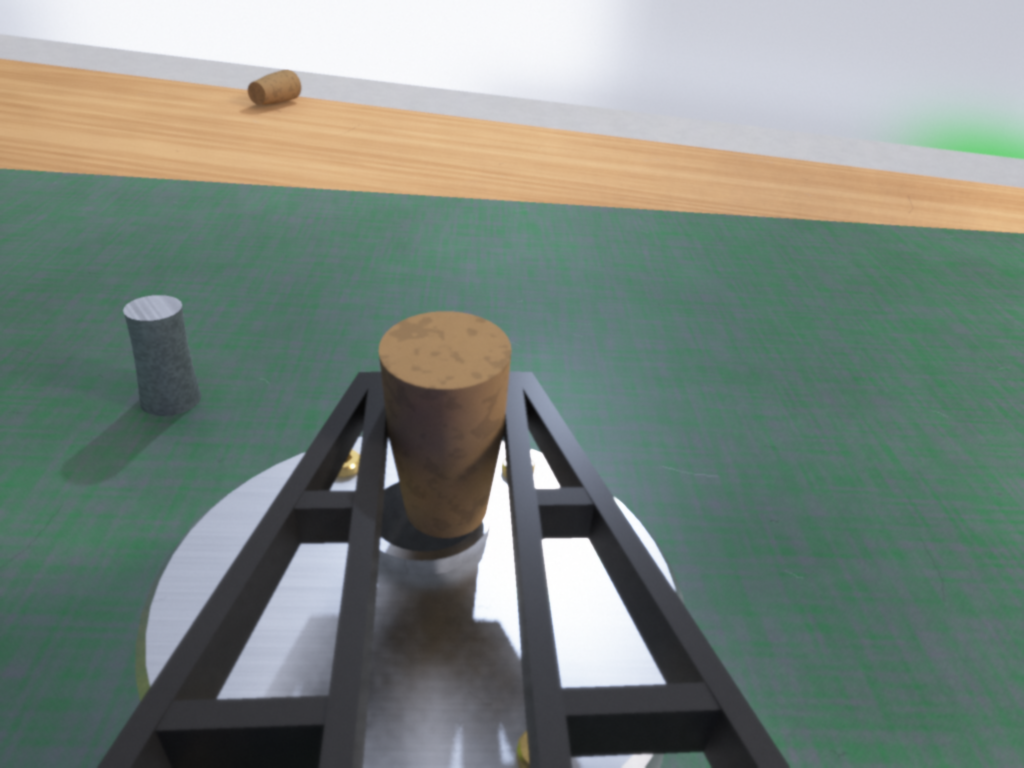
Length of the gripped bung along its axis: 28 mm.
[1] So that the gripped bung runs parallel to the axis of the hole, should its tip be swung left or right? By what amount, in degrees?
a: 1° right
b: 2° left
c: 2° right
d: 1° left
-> b
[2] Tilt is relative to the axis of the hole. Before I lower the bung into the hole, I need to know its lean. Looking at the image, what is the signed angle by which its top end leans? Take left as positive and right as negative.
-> 2°
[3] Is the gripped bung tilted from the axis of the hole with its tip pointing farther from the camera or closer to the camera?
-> Farther
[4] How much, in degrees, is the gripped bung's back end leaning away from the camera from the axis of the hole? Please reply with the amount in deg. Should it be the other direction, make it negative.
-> -5
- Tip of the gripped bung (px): [446, 506]
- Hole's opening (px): [424, 512]
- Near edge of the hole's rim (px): [422, 551]
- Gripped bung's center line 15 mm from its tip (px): [446, 428]
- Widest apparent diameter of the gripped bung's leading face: 82 px
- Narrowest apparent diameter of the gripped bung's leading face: 60 px
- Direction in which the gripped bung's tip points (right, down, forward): [-0.05, 0.78, 0.62]
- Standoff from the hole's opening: 2 mm
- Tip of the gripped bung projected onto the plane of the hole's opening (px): [446, 514]
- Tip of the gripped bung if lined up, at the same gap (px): [424, 503]
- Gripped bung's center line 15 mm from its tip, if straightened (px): [450, 421]
